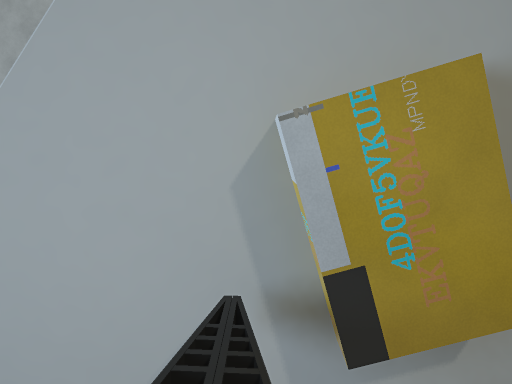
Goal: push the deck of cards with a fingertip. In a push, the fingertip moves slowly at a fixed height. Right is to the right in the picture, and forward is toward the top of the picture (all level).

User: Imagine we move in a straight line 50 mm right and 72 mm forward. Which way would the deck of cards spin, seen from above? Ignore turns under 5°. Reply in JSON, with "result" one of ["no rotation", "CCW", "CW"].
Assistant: {"result": "CW"}

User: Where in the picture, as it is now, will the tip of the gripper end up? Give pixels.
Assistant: (370, 125)

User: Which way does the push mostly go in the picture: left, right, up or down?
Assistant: up

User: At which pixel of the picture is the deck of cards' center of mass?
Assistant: (399, 216)
